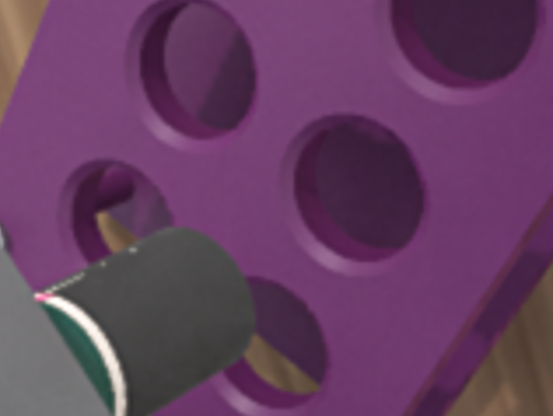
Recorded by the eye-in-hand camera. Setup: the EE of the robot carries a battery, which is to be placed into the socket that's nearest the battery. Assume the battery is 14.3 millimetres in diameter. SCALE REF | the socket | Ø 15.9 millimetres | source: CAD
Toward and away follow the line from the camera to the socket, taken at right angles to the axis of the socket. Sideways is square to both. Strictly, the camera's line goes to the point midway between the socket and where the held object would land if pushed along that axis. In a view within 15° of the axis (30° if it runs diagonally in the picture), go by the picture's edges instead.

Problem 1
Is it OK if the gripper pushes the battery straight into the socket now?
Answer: No. Tilt the battery's rear end 7.3° toward the viewer, pivoting on its tip. Move the battery 1 mm toward the top of the picture and 3 mm toward the viewer. Then guide it straight in.
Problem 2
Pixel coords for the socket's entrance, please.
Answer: [351, 196]
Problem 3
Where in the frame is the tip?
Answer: [196, 296]
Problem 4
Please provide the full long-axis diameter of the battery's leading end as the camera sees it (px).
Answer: 151 px
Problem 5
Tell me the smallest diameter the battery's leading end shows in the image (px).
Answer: 104 px
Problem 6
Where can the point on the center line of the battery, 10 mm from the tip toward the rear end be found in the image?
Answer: [126, 336]
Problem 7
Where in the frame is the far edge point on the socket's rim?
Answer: [298, 226]
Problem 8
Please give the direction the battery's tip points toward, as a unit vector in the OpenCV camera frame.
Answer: [0.63, -0.32, 0.70]
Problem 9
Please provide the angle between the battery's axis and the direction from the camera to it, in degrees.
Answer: 46.2°
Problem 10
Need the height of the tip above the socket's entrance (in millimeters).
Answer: 29 mm
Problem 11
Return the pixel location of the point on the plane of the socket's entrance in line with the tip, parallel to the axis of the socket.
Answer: [337, 215]
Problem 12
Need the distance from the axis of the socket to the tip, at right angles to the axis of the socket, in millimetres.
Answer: 3 mm
